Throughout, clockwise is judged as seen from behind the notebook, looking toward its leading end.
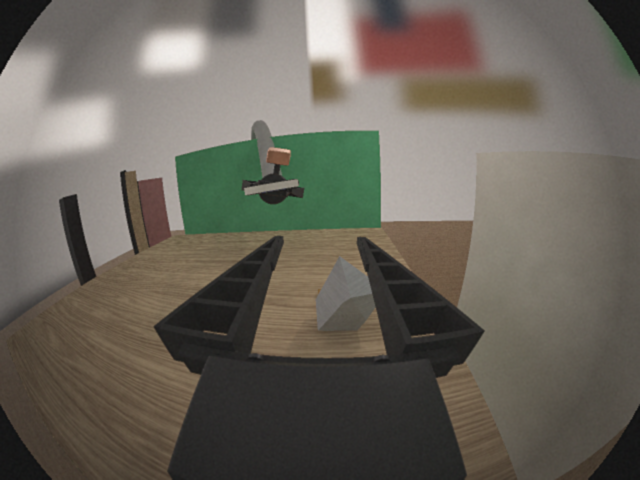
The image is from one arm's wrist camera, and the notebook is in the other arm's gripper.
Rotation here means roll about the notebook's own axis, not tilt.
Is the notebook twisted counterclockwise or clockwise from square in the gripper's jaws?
clockwise
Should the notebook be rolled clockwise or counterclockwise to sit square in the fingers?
counterclockwise
